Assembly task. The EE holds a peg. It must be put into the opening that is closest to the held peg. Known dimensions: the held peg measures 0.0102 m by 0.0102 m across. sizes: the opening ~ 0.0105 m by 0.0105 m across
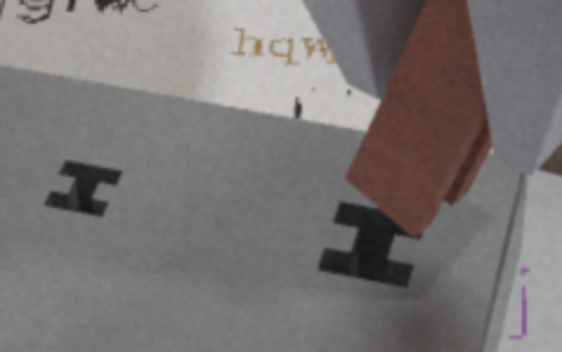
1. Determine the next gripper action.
Swing the peg's top 17 degrees left, pivoting on its tip. Twist it 25 degrees counterclockwise, as seen from its top. Move the peg 3.7 mm left and 1.2 mm away from the camera. Then guide it straight in.
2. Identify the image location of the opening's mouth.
(372, 243)
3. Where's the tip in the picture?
(406, 186)
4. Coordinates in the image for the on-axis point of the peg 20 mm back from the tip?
(465, 65)
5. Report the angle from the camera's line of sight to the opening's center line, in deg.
39 degrees
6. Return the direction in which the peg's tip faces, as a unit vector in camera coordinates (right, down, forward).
[-0.29, 0.71, 0.64]
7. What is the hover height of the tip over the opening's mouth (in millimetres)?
11.4 mm
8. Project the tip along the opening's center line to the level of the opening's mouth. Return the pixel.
(405, 252)
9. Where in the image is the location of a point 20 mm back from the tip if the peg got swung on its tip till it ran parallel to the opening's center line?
(409, 58)
